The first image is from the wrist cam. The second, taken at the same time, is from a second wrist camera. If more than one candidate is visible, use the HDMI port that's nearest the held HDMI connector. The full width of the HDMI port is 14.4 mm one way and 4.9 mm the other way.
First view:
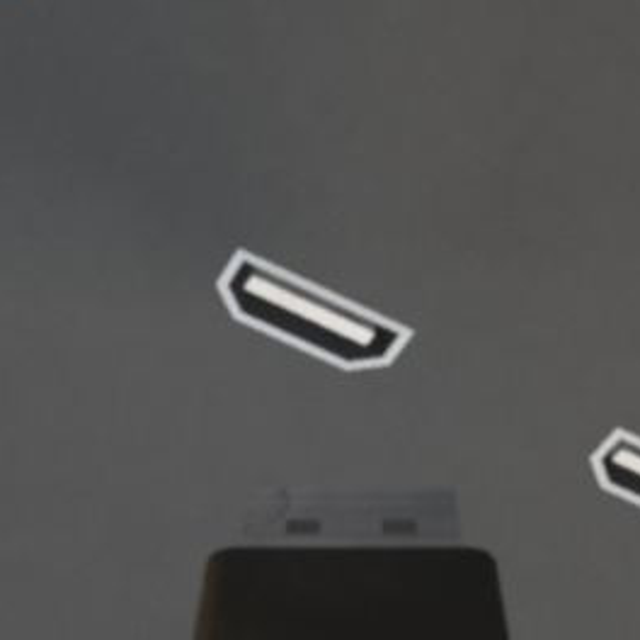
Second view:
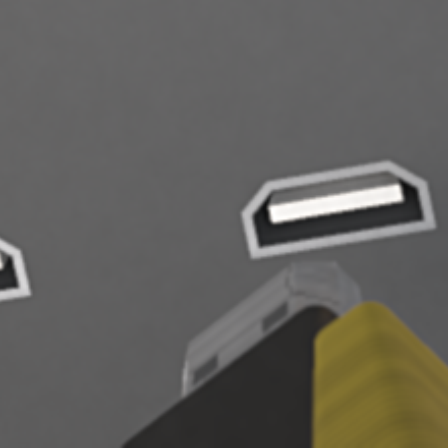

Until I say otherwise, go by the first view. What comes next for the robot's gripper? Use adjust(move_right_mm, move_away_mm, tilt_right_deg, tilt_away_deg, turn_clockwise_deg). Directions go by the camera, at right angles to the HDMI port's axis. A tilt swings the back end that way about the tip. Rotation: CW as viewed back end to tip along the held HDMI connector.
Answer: adjust(-4.4, -2.1, -2, 12, 29)
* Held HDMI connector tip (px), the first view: (351, 514)
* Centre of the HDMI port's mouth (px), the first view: (309, 317)
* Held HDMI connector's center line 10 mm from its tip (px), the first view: (351, 622)
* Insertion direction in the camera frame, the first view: [0.05, -0.46, 0.89]
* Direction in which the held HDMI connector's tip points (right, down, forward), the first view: [0.00, -0.27, 0.96]
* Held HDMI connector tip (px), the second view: (261, 321)
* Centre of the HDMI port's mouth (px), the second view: (335, 207)
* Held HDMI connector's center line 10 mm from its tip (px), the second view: (264, 431)
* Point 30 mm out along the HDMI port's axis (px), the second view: (325, 419)
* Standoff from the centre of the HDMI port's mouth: 1.74 cm
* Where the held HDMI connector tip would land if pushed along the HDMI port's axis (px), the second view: (278, 216)
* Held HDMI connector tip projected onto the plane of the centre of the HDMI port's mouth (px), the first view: (361, 342)
